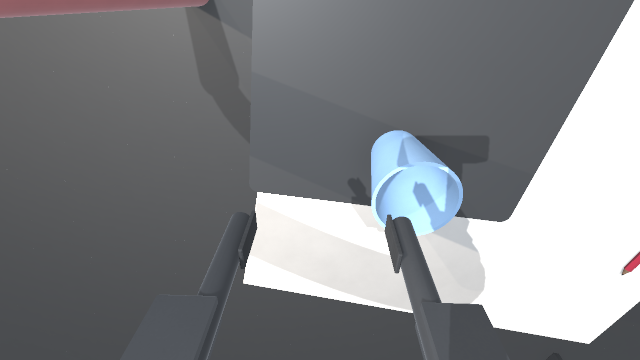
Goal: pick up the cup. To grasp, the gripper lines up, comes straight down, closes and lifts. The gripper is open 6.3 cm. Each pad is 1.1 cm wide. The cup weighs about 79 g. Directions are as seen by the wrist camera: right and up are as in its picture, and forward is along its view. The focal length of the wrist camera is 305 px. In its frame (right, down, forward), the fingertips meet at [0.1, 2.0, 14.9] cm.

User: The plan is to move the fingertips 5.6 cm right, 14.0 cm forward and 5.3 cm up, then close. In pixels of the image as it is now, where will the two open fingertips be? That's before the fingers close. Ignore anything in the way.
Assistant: [346, 144] and [413, 145]

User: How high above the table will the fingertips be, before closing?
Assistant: 7.1 cm

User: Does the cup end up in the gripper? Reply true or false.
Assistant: false

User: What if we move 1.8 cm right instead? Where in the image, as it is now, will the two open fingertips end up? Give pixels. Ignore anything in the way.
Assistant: [292, 218] and [421, 221]

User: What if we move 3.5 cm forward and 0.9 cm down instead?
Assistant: [268, 226] and [373, 229]

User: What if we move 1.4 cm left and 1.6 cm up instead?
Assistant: [228, 186] and [357, 189]

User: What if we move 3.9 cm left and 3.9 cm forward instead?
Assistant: [205, 211] and [308, 213]
